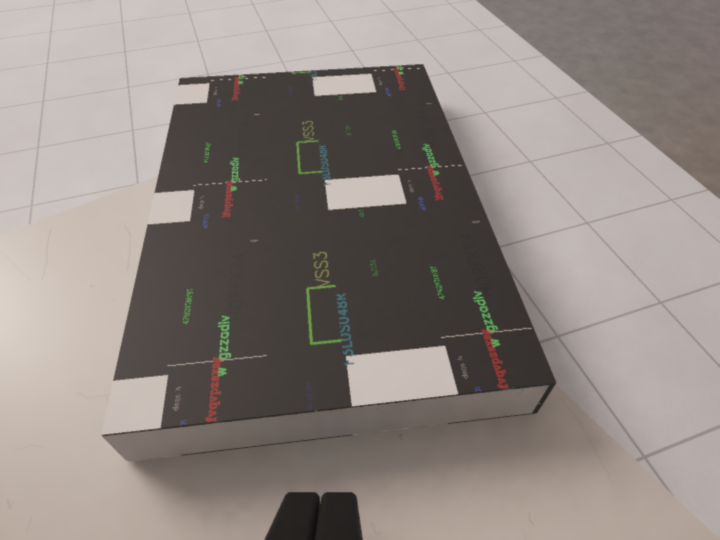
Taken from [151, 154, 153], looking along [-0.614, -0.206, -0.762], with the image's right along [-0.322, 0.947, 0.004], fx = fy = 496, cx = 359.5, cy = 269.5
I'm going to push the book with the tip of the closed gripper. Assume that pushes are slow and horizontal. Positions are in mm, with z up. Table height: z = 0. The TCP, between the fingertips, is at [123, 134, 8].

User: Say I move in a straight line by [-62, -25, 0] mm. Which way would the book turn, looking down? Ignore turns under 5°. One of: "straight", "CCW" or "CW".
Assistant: straight

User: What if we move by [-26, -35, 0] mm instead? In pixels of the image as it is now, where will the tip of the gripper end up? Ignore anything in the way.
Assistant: [247, 403]

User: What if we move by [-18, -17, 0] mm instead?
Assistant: [287, 446]

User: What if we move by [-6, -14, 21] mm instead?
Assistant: [273, 461]
